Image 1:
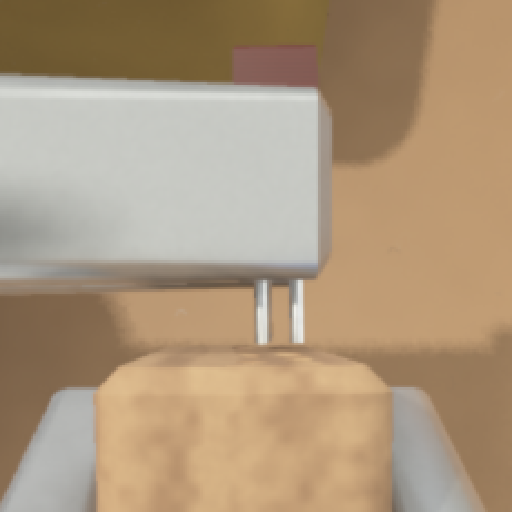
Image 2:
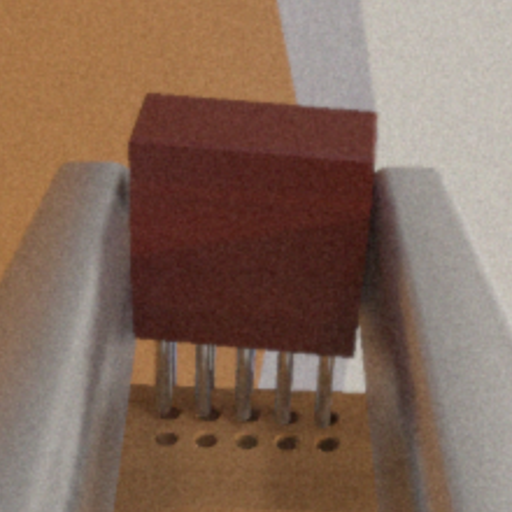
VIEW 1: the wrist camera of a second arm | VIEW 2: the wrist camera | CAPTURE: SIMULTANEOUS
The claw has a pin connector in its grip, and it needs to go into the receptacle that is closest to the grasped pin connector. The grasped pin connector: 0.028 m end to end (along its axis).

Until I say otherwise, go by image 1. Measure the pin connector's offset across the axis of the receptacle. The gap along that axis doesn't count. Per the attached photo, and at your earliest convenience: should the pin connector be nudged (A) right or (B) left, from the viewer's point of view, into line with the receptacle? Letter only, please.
B

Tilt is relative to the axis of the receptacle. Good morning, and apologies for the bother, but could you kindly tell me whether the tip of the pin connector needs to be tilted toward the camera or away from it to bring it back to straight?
Toward
